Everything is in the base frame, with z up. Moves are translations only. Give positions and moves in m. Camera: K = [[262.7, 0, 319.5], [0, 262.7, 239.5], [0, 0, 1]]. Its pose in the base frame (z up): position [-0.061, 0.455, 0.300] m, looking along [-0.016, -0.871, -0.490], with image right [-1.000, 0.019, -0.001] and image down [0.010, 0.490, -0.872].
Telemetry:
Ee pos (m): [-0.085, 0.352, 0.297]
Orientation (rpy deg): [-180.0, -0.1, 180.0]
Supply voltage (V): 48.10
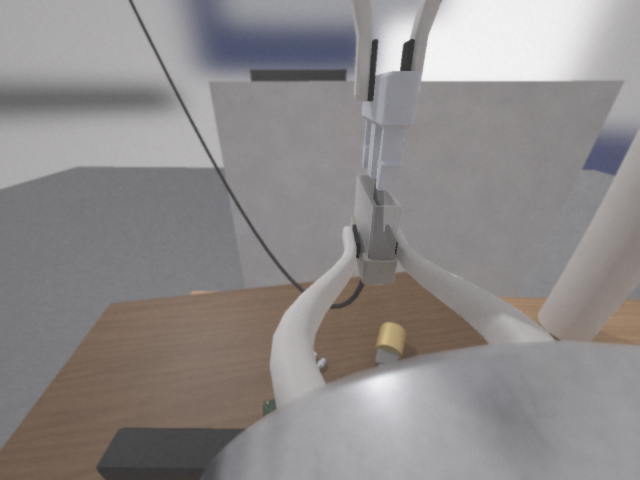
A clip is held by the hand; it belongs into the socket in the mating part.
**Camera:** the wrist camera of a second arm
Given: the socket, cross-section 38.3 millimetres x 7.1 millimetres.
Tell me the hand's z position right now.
0.297 m
